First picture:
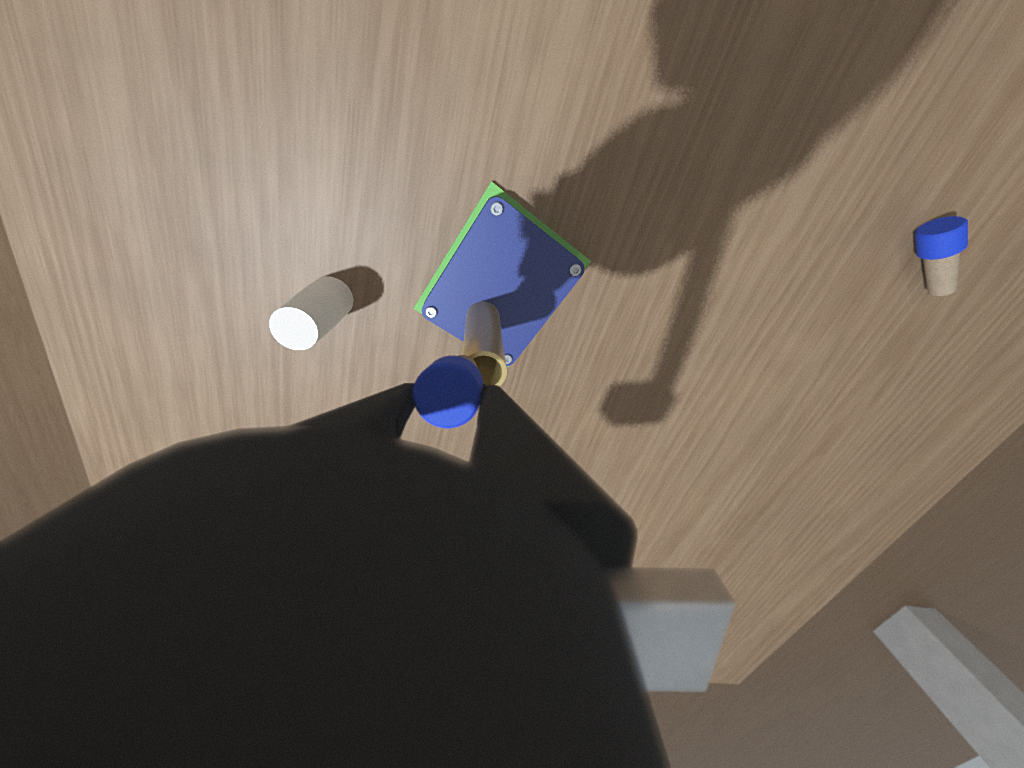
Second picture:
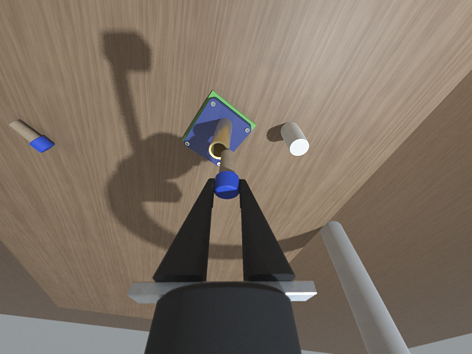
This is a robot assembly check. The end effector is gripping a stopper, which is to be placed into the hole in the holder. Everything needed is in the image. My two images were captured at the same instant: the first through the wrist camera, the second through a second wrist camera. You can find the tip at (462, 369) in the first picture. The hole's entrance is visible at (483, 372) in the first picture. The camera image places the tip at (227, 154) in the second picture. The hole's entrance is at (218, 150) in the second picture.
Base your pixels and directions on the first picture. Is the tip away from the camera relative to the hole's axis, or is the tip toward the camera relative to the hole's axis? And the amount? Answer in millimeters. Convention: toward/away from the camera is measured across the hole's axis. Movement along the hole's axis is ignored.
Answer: toward, 2 mm
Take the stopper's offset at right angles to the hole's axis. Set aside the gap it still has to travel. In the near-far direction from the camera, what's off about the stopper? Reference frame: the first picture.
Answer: It's too near the camera.
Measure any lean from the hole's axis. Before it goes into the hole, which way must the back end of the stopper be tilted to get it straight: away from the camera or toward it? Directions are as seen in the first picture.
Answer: The back end must be tilted 16.4° away from the camera.
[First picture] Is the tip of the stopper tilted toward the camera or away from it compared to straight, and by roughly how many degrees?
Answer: Away from the camera, 16.4°
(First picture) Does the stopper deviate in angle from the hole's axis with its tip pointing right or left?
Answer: right
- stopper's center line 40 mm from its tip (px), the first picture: (448, 393)
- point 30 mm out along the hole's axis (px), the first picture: (484, 411)
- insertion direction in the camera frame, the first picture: [-0.07, -0.49, 0.87]
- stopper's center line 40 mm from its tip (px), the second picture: (226, 188)
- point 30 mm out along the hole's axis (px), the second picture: (214, 167)
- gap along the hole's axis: 2 mm
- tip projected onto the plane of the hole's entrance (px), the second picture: (227, 153)
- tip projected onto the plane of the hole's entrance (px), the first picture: (463, 367)
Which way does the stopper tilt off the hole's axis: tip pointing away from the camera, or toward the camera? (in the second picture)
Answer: toward
